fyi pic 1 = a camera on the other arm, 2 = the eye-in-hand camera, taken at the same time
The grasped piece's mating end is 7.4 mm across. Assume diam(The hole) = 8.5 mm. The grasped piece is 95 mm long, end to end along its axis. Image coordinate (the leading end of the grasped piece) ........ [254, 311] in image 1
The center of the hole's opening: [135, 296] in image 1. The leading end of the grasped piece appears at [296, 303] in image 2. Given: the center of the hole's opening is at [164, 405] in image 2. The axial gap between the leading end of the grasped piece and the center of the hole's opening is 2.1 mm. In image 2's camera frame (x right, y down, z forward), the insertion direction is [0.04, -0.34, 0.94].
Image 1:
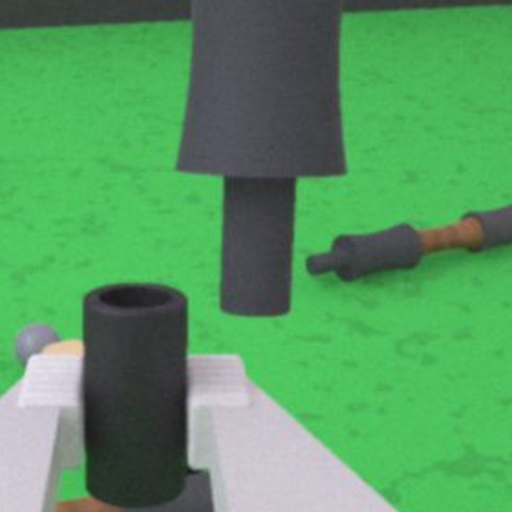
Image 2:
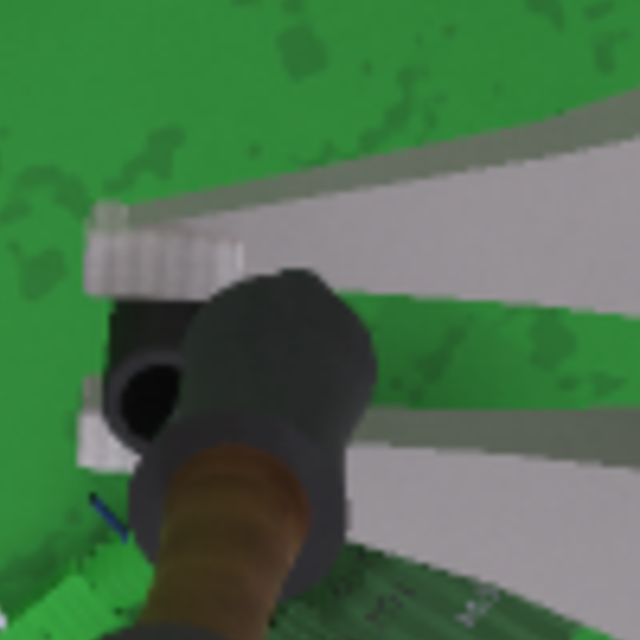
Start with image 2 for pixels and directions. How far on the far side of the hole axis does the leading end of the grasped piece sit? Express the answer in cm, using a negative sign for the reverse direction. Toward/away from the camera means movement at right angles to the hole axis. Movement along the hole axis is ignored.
-1.17
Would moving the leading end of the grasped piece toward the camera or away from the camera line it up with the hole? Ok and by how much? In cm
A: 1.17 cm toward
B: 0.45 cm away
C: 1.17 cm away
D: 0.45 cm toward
C
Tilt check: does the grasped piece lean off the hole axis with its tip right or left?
right
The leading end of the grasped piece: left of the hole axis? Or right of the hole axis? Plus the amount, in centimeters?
right, 1.25 cm
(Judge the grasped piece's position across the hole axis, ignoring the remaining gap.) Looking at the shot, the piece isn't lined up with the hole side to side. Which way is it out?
Right
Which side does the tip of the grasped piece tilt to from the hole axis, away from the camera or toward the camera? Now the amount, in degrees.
away, 1.4 degrees
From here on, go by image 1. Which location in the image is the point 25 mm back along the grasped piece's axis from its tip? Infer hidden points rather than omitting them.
[264, 63]
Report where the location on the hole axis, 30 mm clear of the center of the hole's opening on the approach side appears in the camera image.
[135, 24]
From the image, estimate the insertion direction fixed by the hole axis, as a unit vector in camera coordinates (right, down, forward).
[0.00, 0.94, 0.34]
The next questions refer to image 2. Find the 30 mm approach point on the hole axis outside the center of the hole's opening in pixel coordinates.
[154, 563]
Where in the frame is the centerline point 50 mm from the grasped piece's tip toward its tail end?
[221, 562]
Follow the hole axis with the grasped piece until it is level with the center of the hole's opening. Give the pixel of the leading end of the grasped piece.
[296, 294]
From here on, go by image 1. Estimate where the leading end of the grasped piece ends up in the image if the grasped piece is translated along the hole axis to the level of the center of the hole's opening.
[253, 330]
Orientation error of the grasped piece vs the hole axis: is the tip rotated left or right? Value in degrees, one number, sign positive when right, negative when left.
-0.5
